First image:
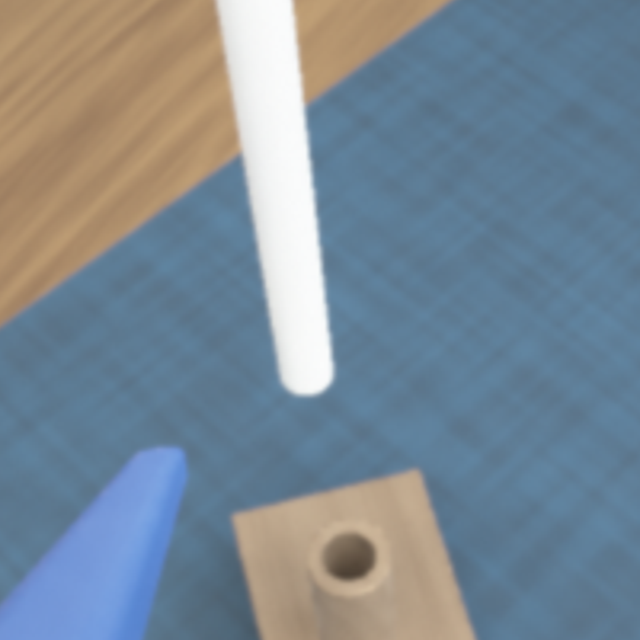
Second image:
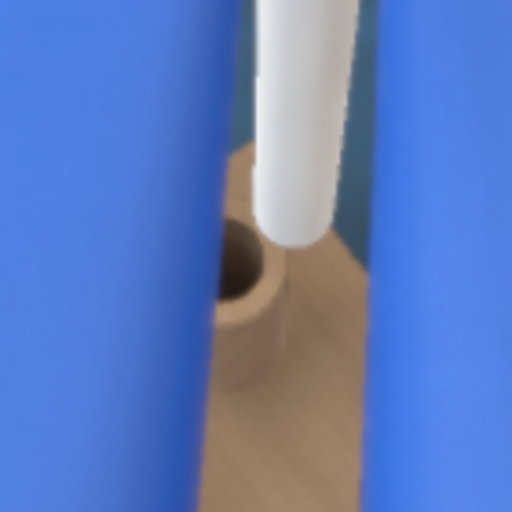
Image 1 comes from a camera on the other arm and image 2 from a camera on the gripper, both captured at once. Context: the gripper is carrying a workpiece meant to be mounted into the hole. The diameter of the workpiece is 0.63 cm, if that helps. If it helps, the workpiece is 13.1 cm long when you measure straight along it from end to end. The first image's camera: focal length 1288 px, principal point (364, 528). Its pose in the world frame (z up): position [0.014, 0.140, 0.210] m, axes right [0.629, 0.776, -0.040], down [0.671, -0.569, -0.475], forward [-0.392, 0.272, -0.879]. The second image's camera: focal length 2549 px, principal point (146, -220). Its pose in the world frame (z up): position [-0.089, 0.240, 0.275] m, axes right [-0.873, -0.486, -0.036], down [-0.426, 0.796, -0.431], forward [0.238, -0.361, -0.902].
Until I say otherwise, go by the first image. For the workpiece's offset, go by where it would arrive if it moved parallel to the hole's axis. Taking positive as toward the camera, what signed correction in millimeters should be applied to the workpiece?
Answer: +7.7 mm
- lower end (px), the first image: (306, 373)
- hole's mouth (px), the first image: (348, 555)
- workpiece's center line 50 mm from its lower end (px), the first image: (260, 49)
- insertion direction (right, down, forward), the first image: [0.04, 0.48, 0.88]
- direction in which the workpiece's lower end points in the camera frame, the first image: [0.04, 0.48, 0.88]
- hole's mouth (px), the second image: (221, 259)
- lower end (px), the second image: (293, 208)
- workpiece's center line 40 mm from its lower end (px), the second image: (306, 37)
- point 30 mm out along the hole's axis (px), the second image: (218, 163)
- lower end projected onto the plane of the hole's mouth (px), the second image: (287, 317)
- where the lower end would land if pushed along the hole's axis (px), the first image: (325, 512)
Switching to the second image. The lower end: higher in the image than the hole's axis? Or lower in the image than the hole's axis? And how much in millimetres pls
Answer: lower, 5.5 mm
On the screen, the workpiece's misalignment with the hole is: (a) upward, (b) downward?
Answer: (b) downward
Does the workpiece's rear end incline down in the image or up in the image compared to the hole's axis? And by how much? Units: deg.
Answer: 0°
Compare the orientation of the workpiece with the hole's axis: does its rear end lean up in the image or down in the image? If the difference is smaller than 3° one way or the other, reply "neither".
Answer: neither
